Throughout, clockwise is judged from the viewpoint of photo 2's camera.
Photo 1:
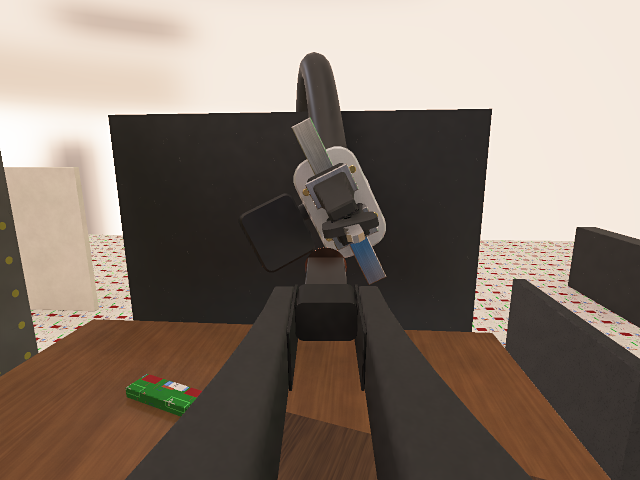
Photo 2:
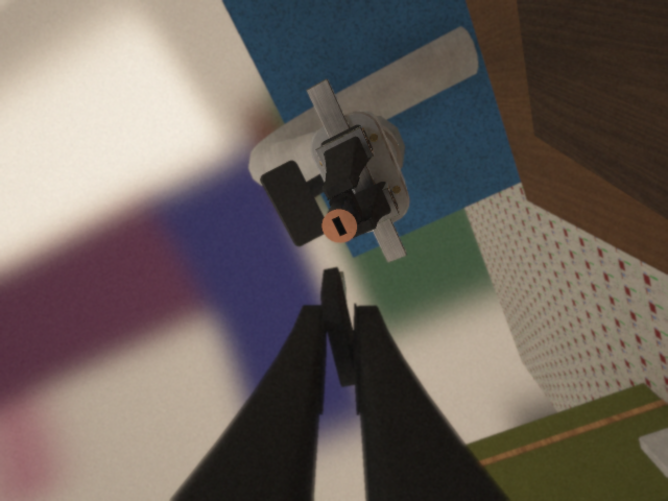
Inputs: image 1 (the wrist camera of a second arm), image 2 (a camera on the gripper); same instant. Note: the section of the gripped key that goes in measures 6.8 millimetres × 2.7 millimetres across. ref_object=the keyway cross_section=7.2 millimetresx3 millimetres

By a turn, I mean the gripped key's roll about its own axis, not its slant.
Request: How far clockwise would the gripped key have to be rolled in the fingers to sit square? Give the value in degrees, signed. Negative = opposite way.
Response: 12.5

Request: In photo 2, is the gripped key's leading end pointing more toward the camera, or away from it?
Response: Away
